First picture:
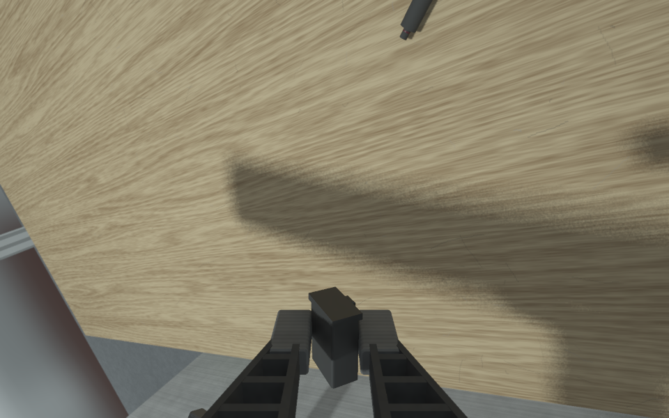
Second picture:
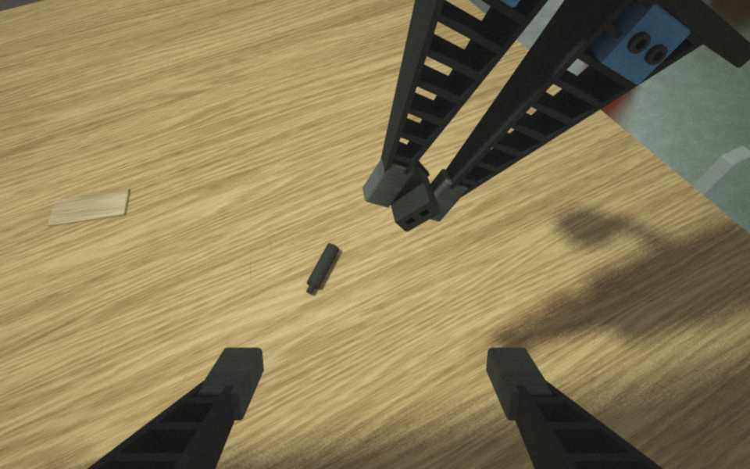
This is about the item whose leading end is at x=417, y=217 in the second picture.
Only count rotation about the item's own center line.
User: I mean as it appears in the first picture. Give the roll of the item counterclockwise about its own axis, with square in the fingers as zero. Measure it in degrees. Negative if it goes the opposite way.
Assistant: 26

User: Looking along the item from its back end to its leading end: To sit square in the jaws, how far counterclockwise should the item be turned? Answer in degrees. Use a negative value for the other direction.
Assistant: -26

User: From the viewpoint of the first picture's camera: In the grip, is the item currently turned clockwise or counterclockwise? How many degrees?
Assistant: counterclockwise, 26°

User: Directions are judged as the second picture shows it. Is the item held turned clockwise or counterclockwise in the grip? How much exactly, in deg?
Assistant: clockwise, 26°
